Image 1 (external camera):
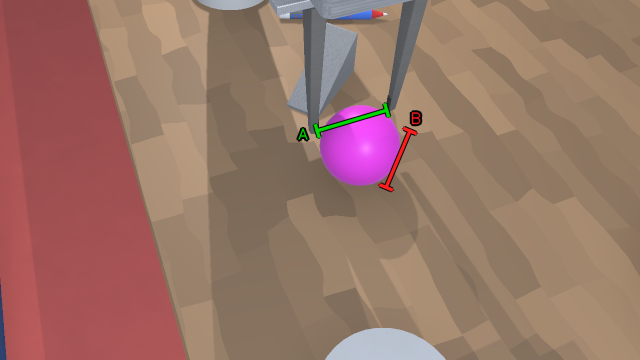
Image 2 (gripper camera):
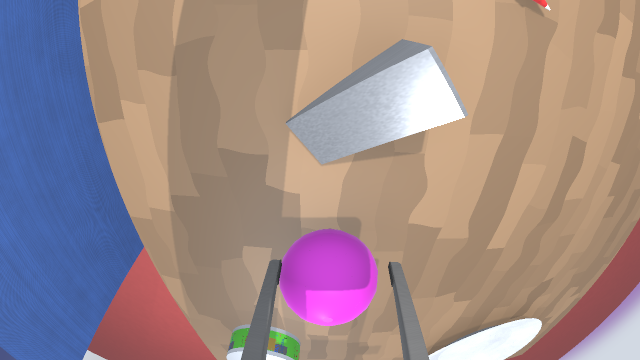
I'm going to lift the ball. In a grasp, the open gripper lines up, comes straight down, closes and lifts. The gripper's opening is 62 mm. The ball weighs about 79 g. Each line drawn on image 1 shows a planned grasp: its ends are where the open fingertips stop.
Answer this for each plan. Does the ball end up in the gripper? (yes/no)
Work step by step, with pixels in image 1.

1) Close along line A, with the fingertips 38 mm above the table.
Open fingertips: [317, 130] and [386, 110]
Way in: clear.
The fingers overlap it by 19 mm from their tips.
They meet a corner or a slope.
That's too steep for friction to hold.
Answer: no
